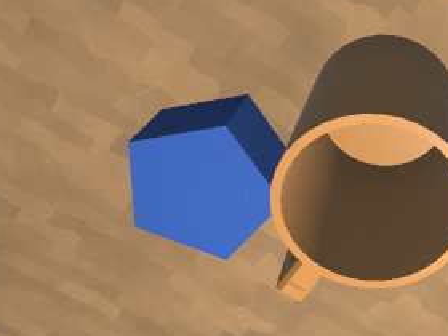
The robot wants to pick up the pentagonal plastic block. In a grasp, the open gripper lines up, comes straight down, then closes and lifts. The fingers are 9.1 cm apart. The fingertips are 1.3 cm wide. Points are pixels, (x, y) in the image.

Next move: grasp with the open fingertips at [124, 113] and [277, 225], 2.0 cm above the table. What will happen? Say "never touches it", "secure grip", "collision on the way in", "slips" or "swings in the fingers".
secure grip
